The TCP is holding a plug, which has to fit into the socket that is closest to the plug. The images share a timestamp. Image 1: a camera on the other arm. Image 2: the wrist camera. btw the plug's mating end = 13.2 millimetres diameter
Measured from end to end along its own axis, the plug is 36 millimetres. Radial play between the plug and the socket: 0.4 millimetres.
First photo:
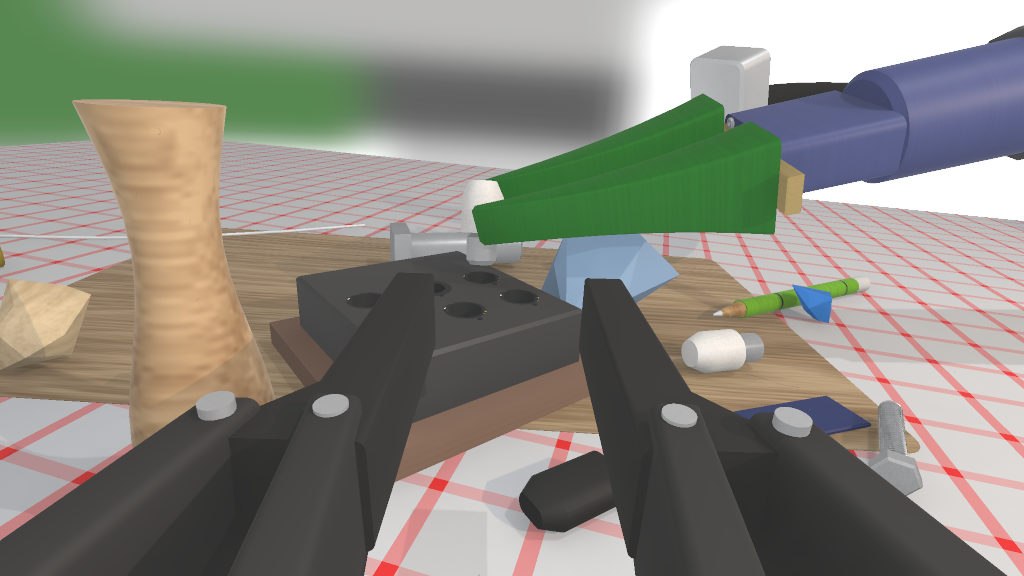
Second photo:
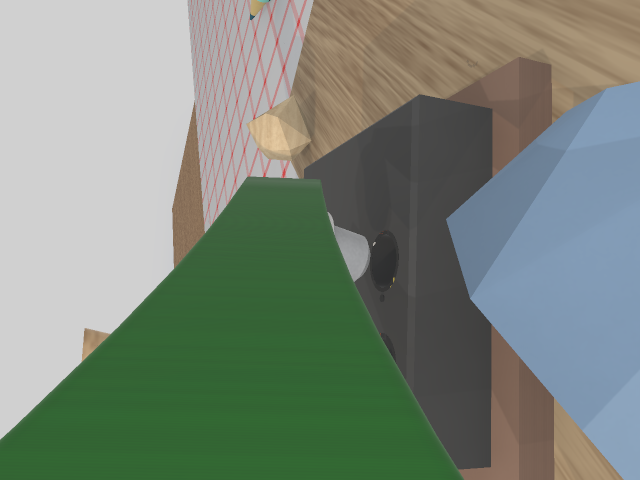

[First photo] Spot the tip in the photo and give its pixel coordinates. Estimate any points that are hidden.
(481, 264)
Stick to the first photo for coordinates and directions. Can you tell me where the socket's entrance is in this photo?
(481, 277)
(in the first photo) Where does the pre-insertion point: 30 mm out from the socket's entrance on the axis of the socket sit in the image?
(484, 211)
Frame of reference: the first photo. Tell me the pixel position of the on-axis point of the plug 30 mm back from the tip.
(482, 195)
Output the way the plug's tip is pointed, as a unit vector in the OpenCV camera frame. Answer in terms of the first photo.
[-0.03, 0.99, 0.12]
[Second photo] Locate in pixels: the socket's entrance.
(383, 261)
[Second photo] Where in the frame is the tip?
(359, 261)
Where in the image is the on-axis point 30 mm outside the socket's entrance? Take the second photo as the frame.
(274, 252)
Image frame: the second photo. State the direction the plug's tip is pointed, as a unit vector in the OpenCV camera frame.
[0.84, 0.29, 0.46]
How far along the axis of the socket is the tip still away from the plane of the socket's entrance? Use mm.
6 mm
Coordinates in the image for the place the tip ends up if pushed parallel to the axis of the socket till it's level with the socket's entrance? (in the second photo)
(382, 263)
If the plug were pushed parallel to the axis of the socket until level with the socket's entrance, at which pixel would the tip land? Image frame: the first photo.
(480, 278)
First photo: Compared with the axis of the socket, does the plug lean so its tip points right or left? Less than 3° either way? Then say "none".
none
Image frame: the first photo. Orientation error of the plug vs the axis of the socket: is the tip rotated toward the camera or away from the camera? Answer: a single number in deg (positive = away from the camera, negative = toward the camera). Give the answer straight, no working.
-14
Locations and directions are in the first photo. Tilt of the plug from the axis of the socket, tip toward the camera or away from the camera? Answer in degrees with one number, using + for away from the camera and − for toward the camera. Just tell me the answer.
-14
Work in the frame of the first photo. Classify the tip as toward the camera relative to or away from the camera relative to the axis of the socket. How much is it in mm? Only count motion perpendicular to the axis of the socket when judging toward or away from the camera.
toward, 1 mm
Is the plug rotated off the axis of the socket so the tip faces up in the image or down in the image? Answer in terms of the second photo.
down
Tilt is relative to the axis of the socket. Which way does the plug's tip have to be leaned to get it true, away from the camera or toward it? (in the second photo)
Toward
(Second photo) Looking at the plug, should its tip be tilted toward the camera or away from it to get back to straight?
toward
